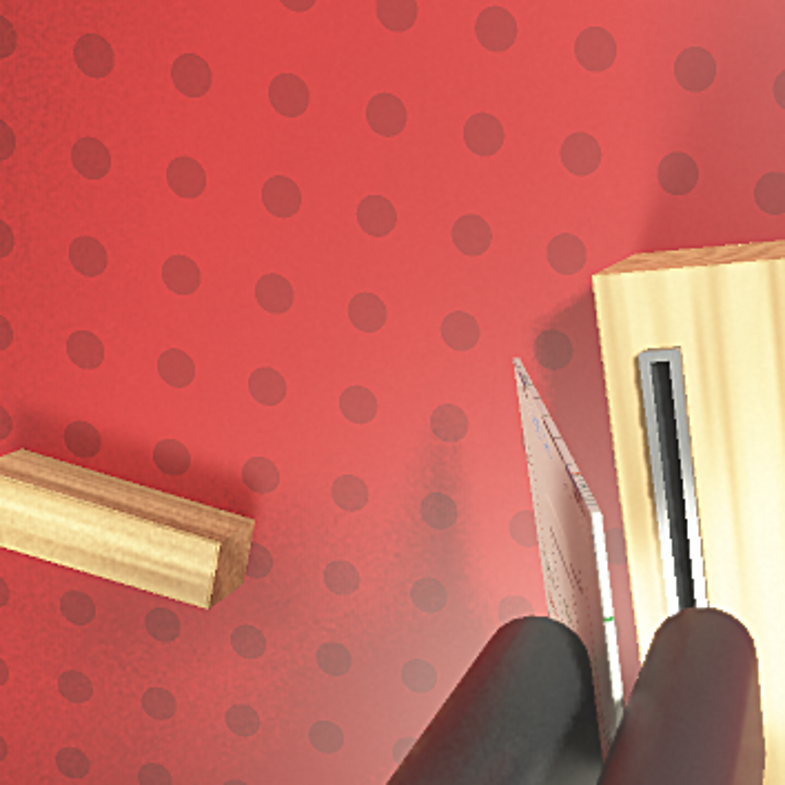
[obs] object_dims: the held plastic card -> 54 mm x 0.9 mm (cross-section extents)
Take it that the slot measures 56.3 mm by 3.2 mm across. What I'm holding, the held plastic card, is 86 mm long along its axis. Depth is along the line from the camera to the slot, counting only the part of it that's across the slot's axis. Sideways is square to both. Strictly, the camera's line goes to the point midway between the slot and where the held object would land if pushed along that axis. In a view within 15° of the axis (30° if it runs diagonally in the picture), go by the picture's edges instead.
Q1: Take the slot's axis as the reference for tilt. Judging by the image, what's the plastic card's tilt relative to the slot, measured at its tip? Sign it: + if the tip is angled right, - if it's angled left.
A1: -16°
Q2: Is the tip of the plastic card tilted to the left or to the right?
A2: The tip is tilted to the left.
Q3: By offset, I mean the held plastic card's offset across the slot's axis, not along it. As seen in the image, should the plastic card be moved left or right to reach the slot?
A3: Right
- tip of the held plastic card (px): x=539, y=532
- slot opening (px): x=678, y=527
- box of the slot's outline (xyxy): [649, 360, 704, 682]
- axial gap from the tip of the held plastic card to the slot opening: 21.5 mm
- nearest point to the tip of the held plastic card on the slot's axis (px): x=662, y=564
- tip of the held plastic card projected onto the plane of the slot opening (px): x=566, y=498
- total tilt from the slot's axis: 18 deg
